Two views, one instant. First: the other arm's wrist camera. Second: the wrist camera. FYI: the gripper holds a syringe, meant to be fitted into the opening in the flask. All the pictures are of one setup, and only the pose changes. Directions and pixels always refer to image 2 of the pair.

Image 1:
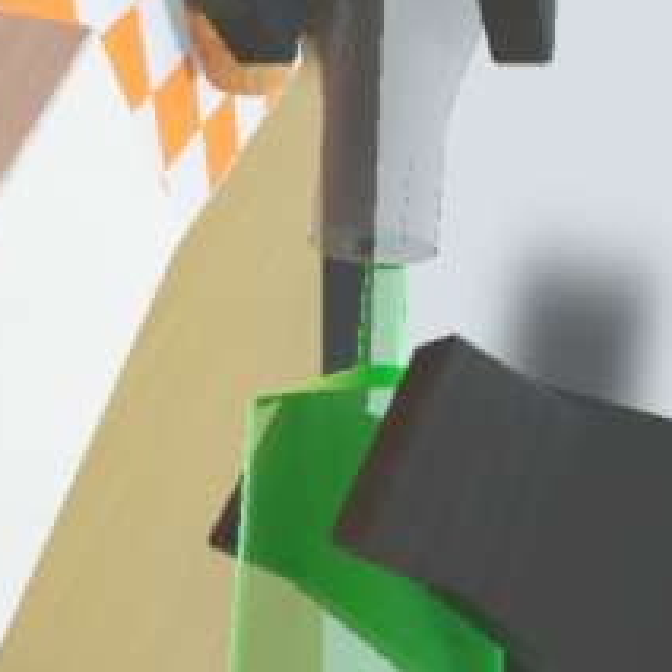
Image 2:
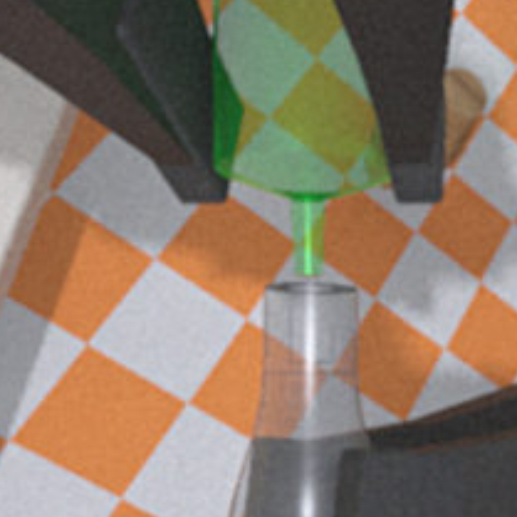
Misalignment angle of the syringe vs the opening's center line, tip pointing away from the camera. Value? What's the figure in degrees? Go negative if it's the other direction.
3
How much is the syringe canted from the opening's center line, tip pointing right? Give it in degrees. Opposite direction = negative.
1
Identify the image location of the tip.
[308, 275]
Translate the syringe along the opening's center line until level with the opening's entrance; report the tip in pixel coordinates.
[308, 287]
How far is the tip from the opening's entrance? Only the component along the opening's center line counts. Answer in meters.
0.0014 m

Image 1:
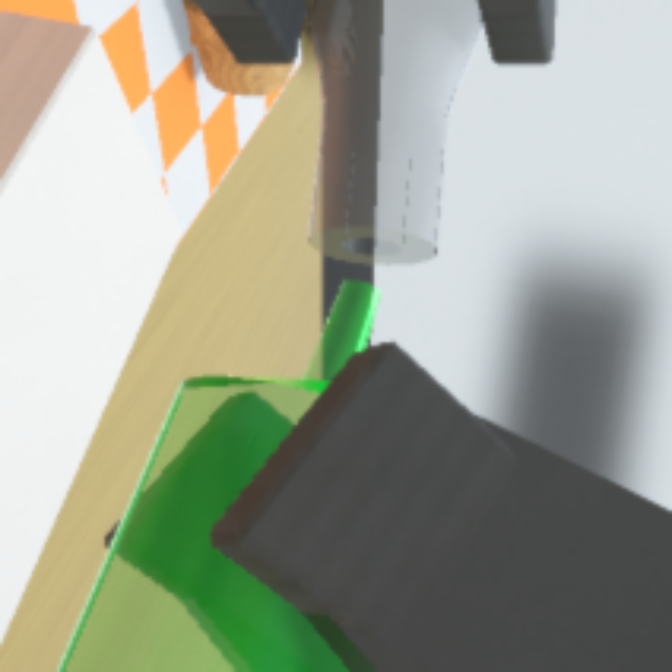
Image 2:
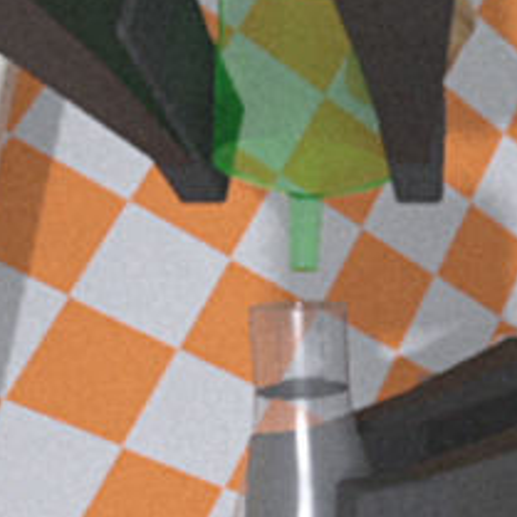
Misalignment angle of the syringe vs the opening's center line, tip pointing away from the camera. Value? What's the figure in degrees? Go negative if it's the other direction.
-13
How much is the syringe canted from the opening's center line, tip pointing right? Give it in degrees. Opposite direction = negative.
-4
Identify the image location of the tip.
[303, 269]
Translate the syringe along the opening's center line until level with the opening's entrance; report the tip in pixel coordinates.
[305, 304]
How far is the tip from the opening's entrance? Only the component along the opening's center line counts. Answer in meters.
0.0040 m
